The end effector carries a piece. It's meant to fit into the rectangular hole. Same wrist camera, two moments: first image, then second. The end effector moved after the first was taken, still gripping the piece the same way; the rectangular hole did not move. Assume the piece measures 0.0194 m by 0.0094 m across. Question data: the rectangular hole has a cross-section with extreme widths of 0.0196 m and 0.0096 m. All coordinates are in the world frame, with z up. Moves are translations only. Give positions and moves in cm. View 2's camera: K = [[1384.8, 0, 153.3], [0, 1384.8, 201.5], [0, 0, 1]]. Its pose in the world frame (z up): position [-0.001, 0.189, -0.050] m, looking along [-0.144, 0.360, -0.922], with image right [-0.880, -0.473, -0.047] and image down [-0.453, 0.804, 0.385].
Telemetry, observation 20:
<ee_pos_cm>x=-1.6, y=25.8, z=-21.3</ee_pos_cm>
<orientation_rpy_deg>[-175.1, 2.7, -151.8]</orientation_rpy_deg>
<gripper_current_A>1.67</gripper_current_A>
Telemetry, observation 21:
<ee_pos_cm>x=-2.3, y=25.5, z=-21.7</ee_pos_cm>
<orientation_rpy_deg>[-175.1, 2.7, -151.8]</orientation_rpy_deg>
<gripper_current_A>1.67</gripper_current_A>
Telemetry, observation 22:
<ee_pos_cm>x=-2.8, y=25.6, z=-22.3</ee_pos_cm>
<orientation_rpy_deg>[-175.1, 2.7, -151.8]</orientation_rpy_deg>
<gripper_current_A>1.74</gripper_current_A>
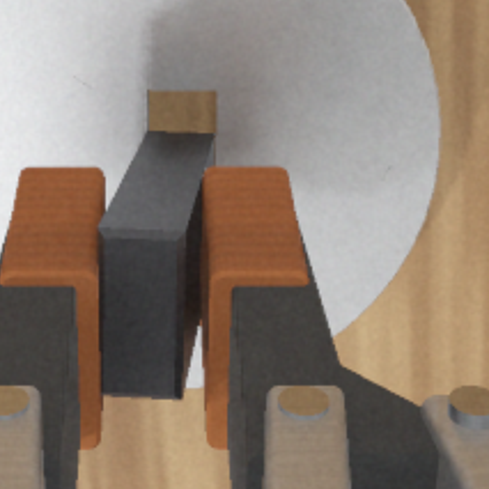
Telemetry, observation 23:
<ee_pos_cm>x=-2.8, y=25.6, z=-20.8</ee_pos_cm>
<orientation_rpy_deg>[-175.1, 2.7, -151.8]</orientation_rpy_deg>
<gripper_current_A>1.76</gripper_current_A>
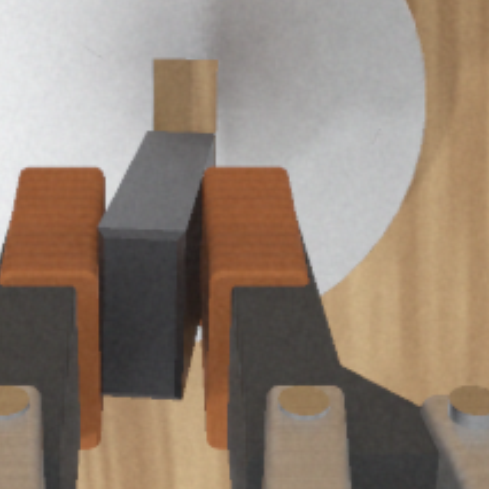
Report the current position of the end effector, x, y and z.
x=-2.8, y=25.6, z=-20.8
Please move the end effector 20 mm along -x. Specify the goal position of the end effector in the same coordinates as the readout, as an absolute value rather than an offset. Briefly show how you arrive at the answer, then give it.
Now at x=-2.8, y=25.6, z=-20.8
Move by x=-2.0, y=0.0, z=0.0
x: -2.8 - 2.0 = -4.8
y: 25.6 + 0.0 = 25.6
z: -20.8 + 0.0 = -20.8
Answer: x=-4.8, y=25.6, z=-20.8
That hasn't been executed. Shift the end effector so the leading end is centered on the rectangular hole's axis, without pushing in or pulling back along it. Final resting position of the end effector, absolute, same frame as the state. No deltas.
x=-2.6, y=25.1, z=-20.8
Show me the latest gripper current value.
1.76 A
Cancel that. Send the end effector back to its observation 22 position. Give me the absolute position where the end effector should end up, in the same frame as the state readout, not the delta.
x=-2.8, y=25.6, z=-22.3
